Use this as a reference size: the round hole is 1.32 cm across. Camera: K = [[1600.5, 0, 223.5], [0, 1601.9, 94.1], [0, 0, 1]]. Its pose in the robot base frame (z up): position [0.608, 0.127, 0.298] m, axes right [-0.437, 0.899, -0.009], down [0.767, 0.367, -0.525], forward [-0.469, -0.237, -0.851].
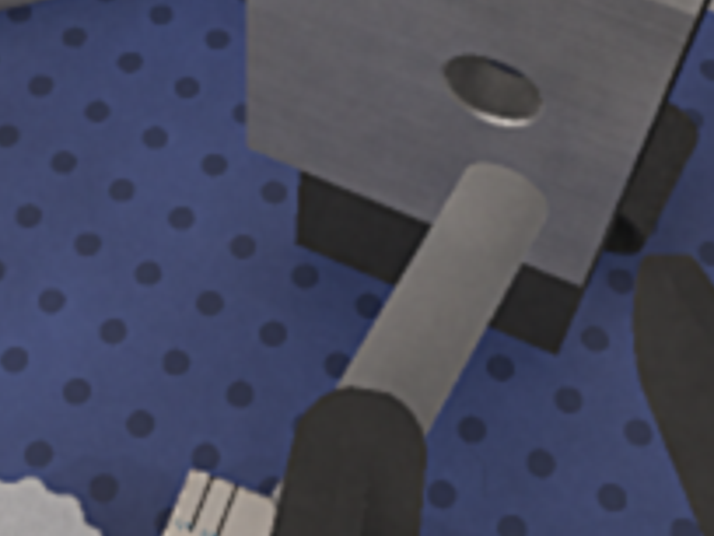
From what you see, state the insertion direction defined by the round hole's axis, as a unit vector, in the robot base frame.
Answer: [-1.00, 0.00, 0.00]
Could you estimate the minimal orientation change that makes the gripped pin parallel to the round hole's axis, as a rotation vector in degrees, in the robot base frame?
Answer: [0, 0, 5]
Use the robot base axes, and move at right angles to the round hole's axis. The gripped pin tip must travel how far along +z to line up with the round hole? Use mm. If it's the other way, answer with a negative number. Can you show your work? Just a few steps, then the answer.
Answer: Move right ≈ -7.0 mm, along [0.00, 1.00, -0.08]
Move farther from the camera ≈ -2.0 mm, along [0.00, -0.08, -1.00]
z: -7.0 × -0.08 + -2.0 × -1.0 = 2.6 mm
Answer: 2.6
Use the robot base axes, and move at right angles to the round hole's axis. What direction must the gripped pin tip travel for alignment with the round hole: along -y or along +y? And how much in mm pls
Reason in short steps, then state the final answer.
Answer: Move right ≈ -7.0 mm, along [0.00, 1.00, -0.08]
Move farther from the camera ≈ -2.0 mm, along [0.00, -0.08, -1.00]
y: -7.0 × 1.0 + -2.0 × -0.08 = -6.8 mm
Answer: 6.8 mm -y
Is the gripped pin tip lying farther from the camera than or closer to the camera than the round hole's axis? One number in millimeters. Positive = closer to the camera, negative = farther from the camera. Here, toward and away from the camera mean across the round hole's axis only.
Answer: -2.0
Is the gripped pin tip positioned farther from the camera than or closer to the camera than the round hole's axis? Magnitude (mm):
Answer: 2.0 mm farther
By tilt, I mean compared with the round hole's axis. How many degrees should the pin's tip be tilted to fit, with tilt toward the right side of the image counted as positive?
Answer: -5°
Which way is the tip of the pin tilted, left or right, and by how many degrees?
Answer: Right, 5 degrees
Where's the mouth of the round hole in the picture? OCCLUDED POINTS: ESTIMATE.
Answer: (491, 91)
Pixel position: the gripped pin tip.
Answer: (506, 193)
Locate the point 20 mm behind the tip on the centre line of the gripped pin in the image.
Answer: (433, 320)
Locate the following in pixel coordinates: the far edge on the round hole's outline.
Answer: (480, 115)
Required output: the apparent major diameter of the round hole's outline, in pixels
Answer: 104
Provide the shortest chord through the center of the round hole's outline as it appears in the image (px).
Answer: 55
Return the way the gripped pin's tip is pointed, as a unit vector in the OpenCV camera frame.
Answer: [0.51, -0.73, 0.45]
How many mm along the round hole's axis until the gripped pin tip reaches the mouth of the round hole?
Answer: 11.7 mm
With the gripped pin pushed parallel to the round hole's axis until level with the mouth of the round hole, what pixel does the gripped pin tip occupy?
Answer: (538, 121)
